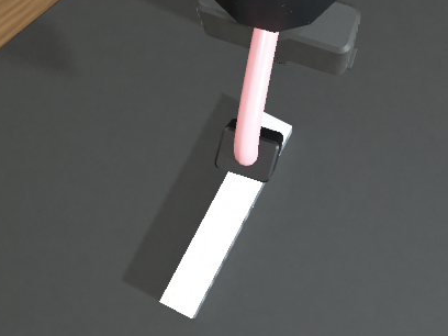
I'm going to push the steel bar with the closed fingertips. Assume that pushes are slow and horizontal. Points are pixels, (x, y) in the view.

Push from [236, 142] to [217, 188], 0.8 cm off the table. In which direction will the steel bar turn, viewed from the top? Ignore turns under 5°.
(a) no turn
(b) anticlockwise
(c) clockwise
a
